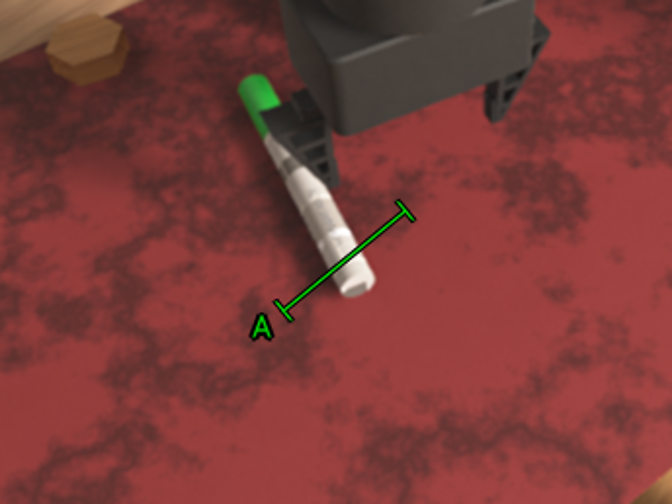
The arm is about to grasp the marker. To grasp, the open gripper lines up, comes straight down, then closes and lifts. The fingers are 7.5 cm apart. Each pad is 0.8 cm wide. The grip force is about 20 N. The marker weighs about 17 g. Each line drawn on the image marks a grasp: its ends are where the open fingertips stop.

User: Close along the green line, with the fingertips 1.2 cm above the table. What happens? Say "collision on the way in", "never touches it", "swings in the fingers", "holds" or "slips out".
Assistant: slips out
